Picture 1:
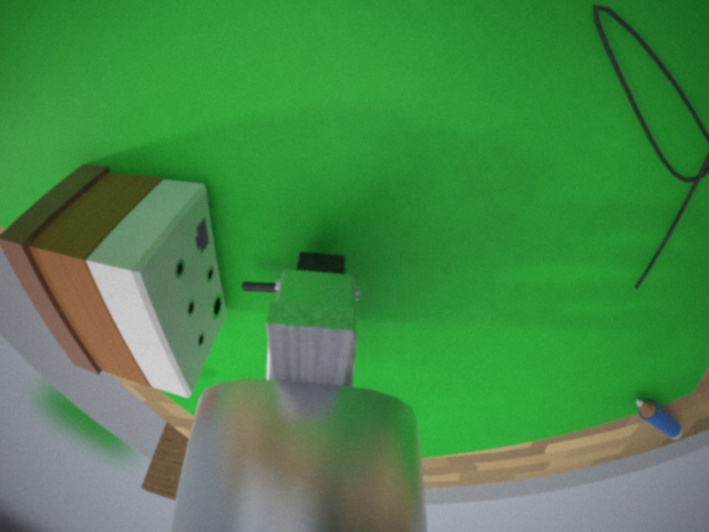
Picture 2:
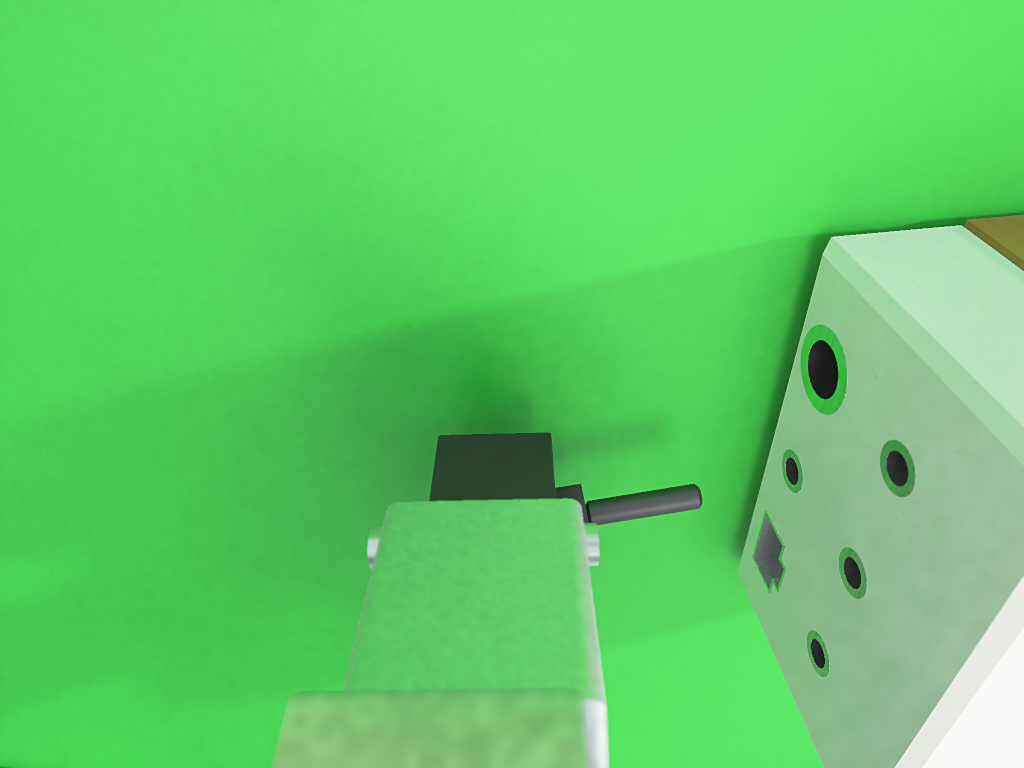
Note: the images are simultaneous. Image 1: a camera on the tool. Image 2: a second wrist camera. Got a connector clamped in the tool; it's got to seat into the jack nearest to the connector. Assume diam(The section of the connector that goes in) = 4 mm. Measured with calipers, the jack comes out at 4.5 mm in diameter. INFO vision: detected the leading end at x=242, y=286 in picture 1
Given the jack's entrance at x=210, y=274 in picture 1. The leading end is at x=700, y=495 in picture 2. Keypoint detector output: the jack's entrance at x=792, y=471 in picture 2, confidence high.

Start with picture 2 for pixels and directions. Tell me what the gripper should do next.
Swing the connector's tail end 3° toward the top of the picture and 8° nearer to the camera, pivoting on its leading end. Shift the connector 2.2 mm toward the top of the picture and 2.2 mm further from the camera. Then slide it straight in.
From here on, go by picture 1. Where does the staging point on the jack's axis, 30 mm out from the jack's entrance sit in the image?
x=276, y=286
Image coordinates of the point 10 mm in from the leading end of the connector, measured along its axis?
x=265, y=287
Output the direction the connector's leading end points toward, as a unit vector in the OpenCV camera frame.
[-1.00, -0.03, 0.06]
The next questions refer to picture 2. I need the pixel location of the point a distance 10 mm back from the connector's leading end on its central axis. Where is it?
x=636, y=505
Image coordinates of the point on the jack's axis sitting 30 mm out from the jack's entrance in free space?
x=609, y=491
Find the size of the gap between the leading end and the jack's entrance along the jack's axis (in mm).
16.3
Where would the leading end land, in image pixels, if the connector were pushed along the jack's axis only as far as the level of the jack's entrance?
x=800, y=484
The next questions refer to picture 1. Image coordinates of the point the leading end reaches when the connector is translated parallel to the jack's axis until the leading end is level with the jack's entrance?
x=207, y=279
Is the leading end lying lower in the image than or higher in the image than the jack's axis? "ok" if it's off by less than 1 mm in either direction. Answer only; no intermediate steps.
Lower
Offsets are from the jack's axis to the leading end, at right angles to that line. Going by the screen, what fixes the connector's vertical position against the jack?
Bring it higher
